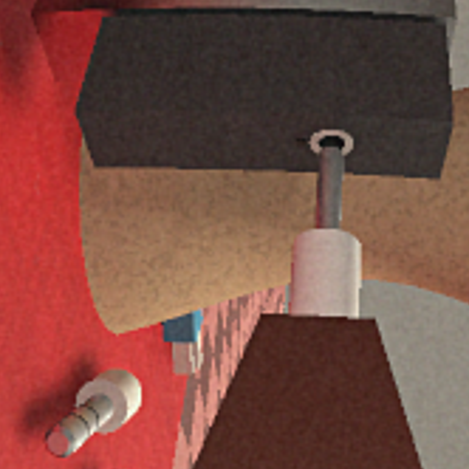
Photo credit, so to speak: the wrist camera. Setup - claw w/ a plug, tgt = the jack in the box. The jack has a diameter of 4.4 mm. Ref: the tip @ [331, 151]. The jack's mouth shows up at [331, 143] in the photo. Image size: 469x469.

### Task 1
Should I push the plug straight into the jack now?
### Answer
Yes. It's lined up and straight, so guide it straight in.
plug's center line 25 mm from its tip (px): [324, 287]
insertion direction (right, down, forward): [0.05, -0.92, 0.40]
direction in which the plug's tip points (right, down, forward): [0.05, -0.92, 0.39]
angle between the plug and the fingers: 0 degrees
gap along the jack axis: 2 mm
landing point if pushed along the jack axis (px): [331, 142]
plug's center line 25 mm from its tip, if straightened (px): [325, 287]
